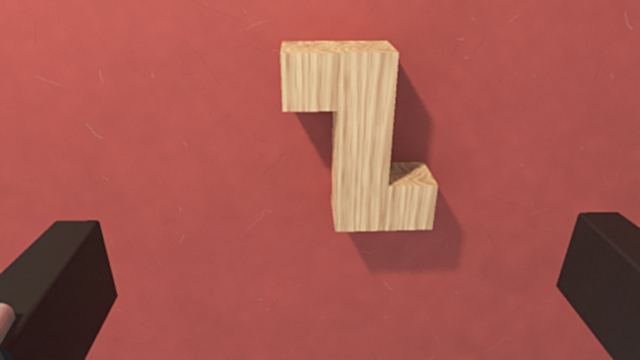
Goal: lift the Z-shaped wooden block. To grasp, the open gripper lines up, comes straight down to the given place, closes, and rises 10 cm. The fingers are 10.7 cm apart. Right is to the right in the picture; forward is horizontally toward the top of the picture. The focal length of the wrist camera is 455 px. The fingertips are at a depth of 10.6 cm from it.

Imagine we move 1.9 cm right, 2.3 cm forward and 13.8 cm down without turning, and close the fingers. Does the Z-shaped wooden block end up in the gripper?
Yes
